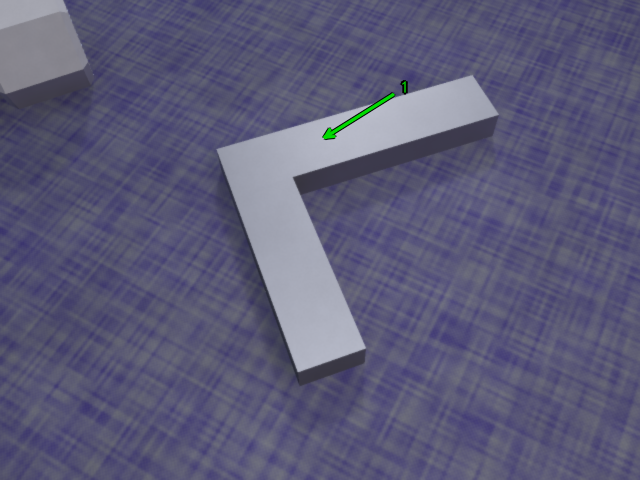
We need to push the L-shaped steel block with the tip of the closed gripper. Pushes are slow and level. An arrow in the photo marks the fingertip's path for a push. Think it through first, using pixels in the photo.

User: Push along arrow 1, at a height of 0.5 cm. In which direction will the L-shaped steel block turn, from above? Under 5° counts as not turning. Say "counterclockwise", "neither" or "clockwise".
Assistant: Center of mass: (335, 191)
Path: (392, 94) to (325, 137)
Looking along the push, its line passes 2.7 cm right of the center of mass.
The fingertip meets that side 72° from head-on, so it slides along it, and the force ends up near the center of mass.
Answer: neither
